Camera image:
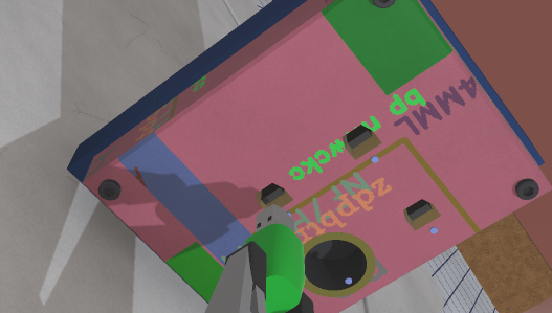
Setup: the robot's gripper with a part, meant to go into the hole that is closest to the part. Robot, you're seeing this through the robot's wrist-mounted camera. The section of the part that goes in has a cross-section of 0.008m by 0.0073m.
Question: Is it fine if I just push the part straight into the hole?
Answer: Yes. It's lined up and straight, so slide it straight in.
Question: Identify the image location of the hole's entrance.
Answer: (272, 198)
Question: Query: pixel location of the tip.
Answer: (273, 218)
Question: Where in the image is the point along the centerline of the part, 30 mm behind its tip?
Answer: (272, 296)
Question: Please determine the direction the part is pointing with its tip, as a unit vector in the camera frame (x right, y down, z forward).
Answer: [0.01, -0.44, 0.90]
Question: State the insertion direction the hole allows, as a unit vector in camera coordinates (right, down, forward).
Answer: [0.00, -0.44, 0.90]
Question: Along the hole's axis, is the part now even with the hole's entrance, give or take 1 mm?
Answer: No
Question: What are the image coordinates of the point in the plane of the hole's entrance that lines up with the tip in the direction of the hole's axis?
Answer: (273, 198)
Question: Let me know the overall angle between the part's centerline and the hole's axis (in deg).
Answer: 0°
